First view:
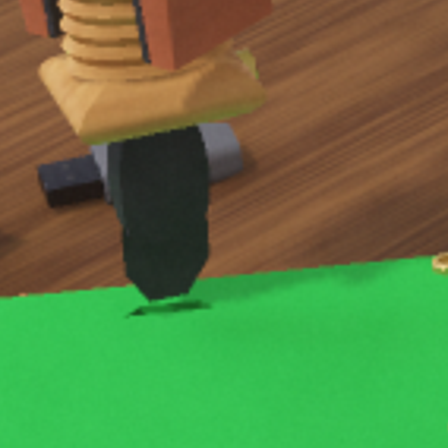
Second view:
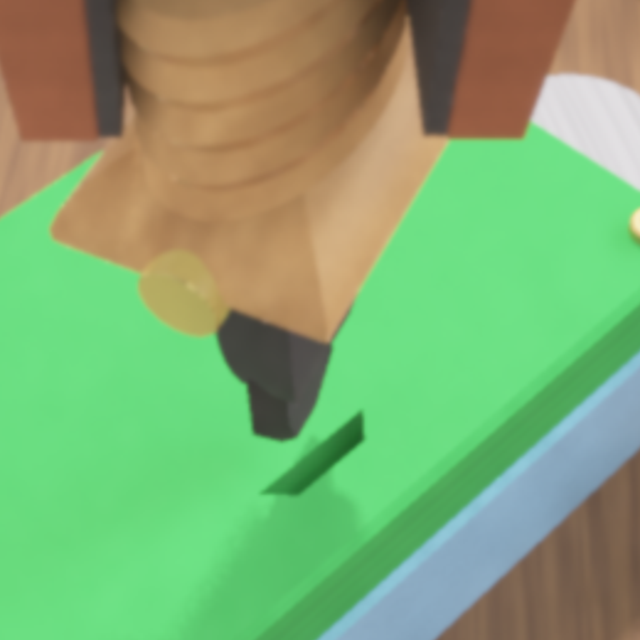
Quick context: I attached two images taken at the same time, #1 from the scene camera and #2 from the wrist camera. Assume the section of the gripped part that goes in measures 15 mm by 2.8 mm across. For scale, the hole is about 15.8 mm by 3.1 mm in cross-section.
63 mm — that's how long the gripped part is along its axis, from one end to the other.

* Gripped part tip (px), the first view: (167, 296)
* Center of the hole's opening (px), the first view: (170, 307)
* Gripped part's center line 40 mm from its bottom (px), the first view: (151, 87)
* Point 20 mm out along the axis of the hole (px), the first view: (156, 204)
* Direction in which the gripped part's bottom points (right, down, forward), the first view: [0.07, 0.90, 0.42]
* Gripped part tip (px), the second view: (301, 420)
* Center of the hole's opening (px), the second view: (322, 458)
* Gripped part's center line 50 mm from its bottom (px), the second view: (275, 46)
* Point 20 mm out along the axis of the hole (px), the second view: (327, 342)
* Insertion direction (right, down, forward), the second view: [0.04, 0.54, 0.84]
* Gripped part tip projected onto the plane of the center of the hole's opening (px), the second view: (301, 441)
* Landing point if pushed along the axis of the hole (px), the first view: (170, 316)

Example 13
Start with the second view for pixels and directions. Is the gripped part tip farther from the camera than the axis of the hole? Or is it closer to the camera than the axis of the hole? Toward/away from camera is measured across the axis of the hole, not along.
Farther

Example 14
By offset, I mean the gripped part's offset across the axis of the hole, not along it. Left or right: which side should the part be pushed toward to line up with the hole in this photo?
right

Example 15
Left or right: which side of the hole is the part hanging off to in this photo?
left

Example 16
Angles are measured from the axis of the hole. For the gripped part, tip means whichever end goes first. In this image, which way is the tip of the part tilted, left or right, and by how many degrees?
Right, 3 degrees

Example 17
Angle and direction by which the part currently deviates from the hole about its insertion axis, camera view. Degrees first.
19° counterclockwise

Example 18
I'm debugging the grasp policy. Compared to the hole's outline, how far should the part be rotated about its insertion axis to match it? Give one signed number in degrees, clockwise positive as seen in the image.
19°

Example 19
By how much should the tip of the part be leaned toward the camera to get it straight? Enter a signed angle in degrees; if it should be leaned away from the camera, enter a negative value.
2°

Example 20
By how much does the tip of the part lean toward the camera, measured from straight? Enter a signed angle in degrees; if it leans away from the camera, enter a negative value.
-2°

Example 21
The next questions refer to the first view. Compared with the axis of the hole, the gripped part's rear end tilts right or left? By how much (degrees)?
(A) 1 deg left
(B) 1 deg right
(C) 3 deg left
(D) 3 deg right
D

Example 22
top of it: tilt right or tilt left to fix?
left
